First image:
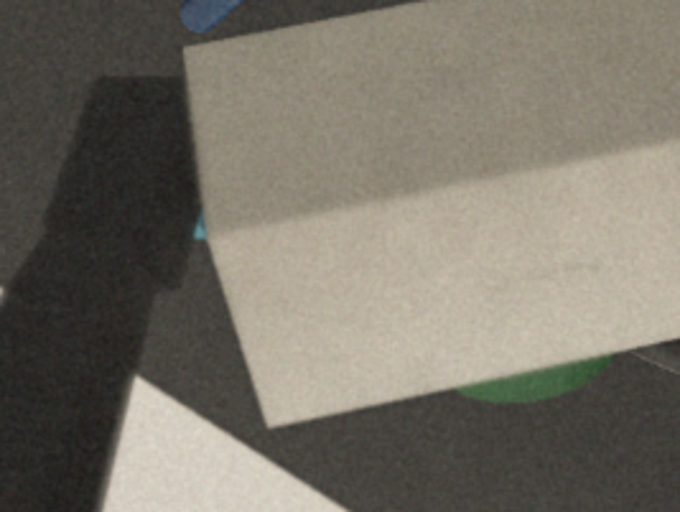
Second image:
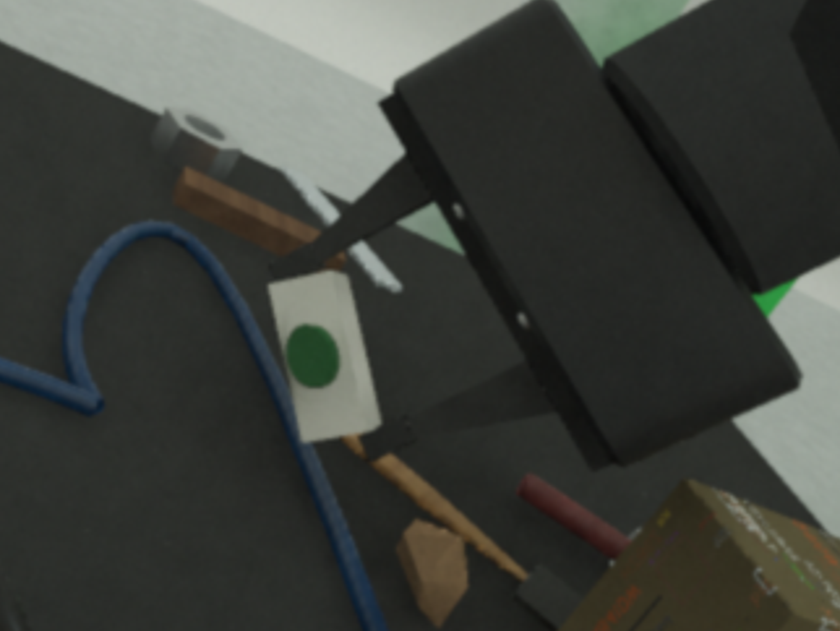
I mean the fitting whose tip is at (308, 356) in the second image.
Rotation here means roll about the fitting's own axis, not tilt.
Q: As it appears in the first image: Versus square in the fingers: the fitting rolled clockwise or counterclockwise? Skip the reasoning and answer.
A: Counterclockwise
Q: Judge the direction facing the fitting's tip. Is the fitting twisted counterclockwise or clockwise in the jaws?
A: Clockwise
